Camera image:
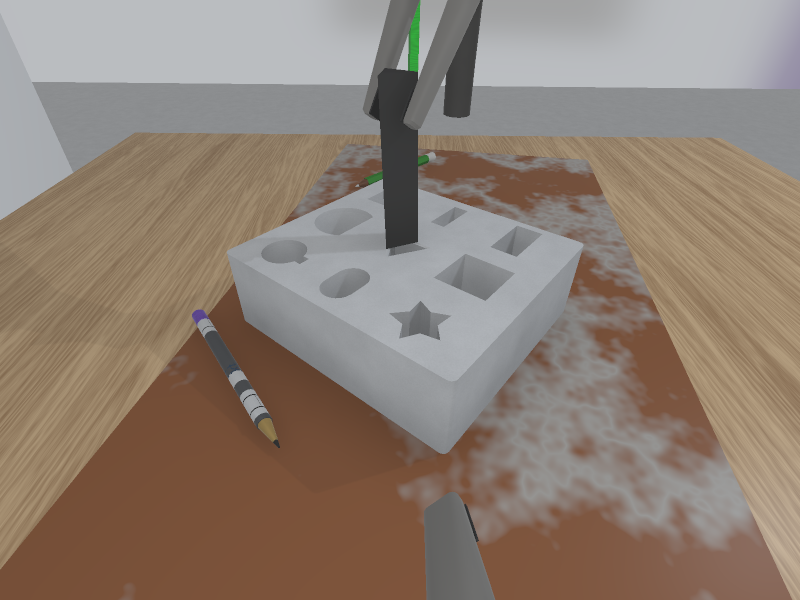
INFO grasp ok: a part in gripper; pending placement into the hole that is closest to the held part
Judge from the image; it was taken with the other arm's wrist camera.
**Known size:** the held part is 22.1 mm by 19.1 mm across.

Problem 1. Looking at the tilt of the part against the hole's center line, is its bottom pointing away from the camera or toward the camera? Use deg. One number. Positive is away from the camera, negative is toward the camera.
-1

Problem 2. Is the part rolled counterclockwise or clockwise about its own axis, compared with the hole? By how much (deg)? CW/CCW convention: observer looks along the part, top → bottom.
1 degree counterclockwise

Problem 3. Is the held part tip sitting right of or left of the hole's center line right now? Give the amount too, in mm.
3 mm left

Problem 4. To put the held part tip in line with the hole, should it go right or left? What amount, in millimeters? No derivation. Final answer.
3 mm right

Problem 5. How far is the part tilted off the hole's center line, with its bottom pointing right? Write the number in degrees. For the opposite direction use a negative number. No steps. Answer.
2

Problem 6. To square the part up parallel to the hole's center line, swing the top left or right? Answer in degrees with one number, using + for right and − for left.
2

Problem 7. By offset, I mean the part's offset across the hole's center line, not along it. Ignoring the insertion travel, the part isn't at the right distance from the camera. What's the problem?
It's too far from the camera.

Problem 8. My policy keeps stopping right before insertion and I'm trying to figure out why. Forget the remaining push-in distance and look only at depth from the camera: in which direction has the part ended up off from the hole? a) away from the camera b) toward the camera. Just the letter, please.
a

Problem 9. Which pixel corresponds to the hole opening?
(403, 245)

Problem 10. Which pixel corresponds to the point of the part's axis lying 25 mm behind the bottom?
(397, 205)

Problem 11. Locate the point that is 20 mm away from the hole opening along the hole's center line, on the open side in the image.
(403, 217)

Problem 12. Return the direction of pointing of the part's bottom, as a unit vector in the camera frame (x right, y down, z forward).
[0.02, 0.80, 0.60]

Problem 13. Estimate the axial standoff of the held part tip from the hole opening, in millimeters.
0

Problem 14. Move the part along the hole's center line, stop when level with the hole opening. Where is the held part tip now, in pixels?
(398, 241)
